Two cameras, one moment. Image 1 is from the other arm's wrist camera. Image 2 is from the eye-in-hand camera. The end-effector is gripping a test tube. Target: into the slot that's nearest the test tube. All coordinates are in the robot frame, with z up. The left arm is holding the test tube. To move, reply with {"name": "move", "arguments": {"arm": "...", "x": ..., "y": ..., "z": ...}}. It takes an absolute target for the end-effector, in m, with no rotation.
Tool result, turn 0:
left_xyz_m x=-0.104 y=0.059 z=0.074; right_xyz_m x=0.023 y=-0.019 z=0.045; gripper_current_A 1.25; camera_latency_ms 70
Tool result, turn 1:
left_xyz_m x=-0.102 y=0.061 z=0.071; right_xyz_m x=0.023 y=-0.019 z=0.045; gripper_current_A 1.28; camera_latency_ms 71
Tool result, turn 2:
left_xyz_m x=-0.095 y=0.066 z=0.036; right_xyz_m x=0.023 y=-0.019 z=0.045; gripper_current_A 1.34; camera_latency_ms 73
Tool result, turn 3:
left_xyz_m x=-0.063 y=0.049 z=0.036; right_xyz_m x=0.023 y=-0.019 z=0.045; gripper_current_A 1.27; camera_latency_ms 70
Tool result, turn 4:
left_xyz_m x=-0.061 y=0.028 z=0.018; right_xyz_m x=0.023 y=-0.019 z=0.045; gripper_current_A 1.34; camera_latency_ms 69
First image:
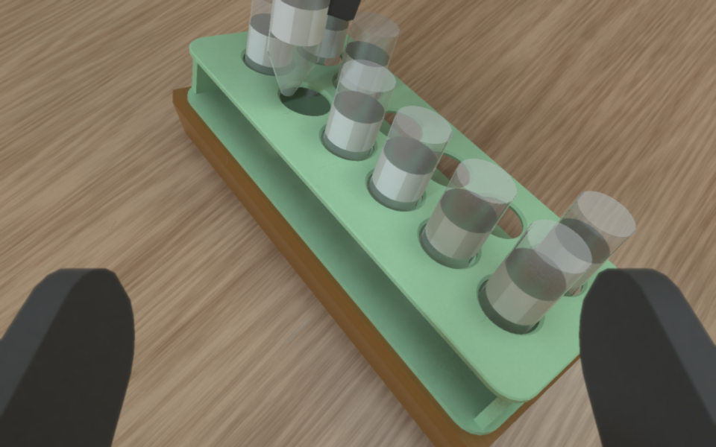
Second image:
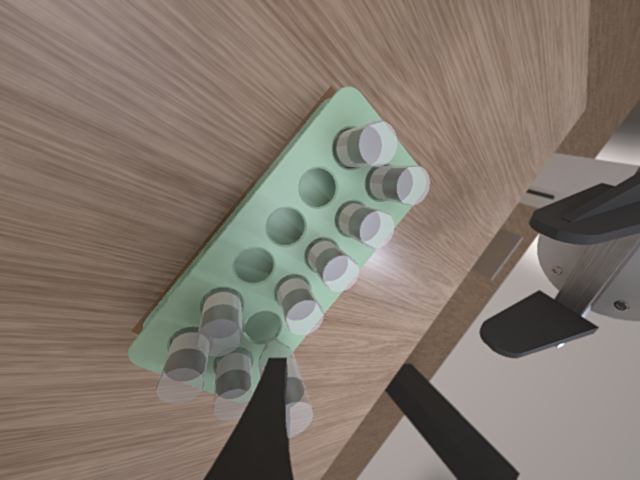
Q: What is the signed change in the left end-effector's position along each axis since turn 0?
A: x=0.043 y=-0.031 z=-0.056
